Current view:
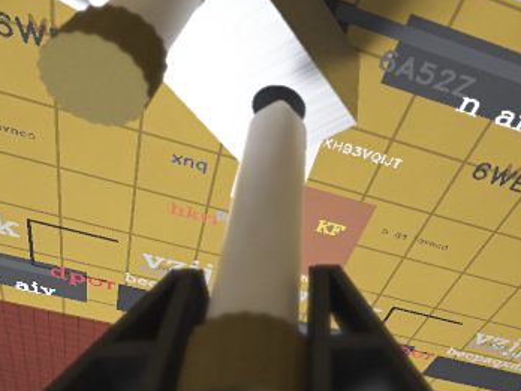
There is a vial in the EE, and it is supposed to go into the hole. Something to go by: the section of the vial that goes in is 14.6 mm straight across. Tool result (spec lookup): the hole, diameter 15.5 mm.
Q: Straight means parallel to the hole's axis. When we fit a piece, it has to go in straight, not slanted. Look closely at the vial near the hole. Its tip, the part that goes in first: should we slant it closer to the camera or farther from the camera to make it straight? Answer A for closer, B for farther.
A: A
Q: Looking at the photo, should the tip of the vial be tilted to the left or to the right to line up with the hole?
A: To the right.
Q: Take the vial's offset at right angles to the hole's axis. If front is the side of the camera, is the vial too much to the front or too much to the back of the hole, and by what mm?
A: Too much to the front, 5.7 mm.
